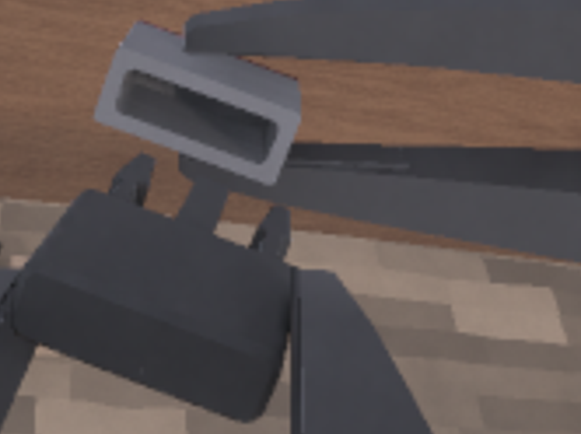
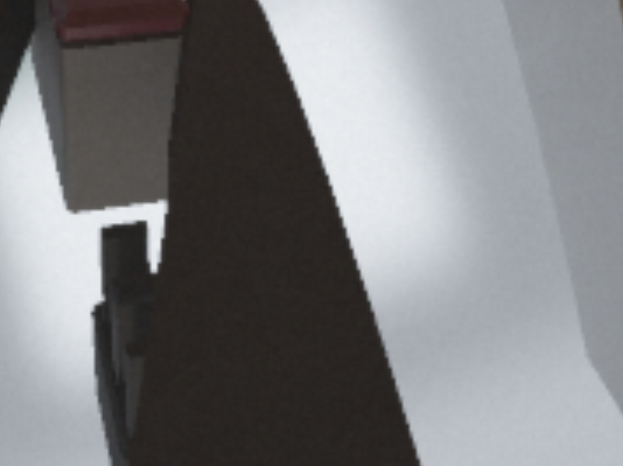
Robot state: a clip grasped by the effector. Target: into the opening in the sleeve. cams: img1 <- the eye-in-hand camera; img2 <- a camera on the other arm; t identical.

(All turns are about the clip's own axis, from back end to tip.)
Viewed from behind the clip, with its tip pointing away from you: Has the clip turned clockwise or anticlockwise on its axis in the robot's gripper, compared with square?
Clockwise

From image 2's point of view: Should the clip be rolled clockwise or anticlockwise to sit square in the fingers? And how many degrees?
20 degrees clockwise

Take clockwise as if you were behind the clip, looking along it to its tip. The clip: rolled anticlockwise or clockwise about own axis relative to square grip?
Clockwise

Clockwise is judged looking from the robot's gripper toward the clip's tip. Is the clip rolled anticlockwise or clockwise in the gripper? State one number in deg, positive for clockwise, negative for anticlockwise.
20
